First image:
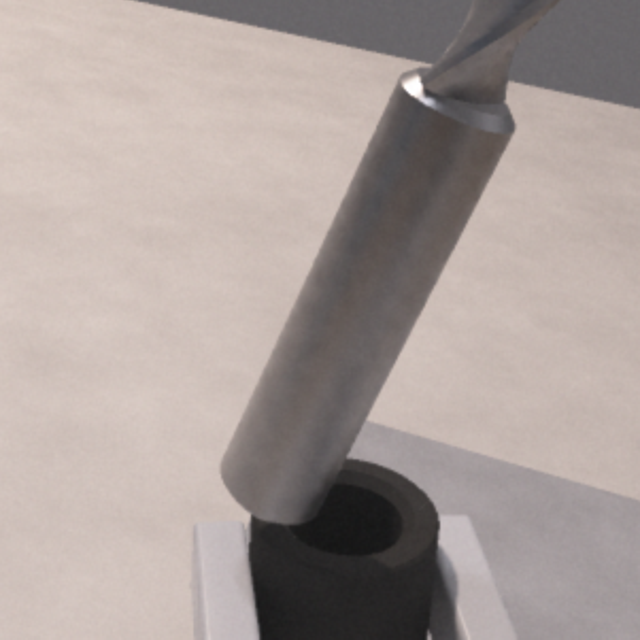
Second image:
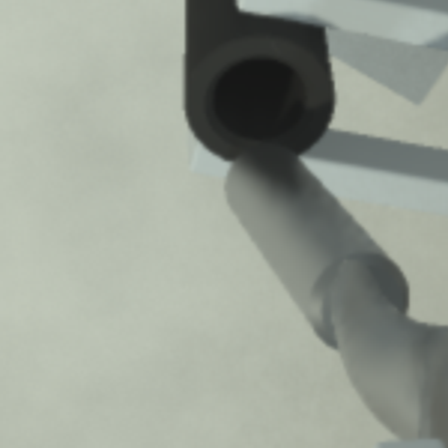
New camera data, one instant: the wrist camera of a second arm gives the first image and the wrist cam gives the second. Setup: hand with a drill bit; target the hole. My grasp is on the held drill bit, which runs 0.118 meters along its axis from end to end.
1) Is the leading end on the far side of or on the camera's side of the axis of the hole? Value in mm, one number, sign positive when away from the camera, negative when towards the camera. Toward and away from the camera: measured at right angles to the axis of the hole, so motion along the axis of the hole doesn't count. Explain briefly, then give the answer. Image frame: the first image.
The first image: leading end at [266, 491], hole at [345, 510]
The second image: leading end at [264, 182], hole at [260, 103]
Let g be the gap along the axis, d the offset away from the first image's camera, and s the offset to the right in the first image
s ≈ -9.4 mm
In the first image it looks 1.0 mm out along the axis: 0.81 g + 0.59 d + 0.02 s = 1.0
In the second image it looks -0.3 mm across the axis (right is positive): -0.87 d + 0.5 s = -0.3
Solving: g = 5.2 mm, d = -5.1 mm
Answer: -5.1

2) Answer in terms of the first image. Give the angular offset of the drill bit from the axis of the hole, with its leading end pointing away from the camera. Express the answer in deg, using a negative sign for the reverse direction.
3
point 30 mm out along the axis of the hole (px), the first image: [363, 284]
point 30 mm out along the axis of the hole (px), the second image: [268, 216]
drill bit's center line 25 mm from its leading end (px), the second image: [304, 233]
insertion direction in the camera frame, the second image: [-0.10, -0.39, 0.91]
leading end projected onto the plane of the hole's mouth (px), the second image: [262, 164]
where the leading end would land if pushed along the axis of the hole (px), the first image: [264, 529]
